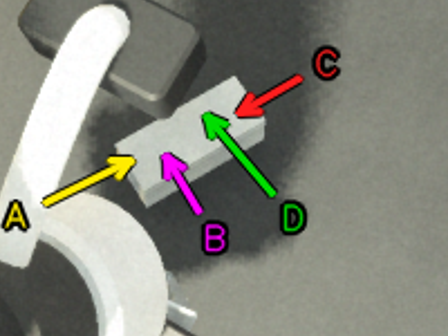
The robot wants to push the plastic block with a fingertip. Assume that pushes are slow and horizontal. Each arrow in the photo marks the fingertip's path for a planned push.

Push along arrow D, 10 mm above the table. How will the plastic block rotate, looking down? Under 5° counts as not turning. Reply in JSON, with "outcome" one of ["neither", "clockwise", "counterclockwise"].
{"outcome": "counterclockwise"}
